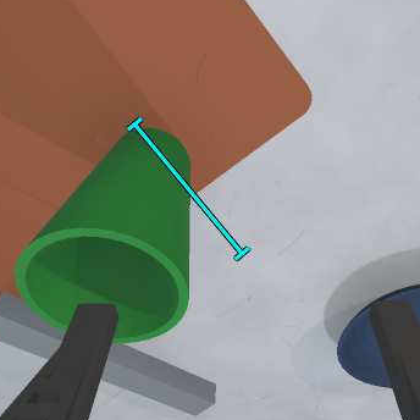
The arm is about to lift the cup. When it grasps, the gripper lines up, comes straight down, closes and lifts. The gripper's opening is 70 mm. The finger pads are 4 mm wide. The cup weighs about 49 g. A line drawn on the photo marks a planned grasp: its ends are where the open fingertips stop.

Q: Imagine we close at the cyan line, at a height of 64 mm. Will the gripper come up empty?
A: Yes
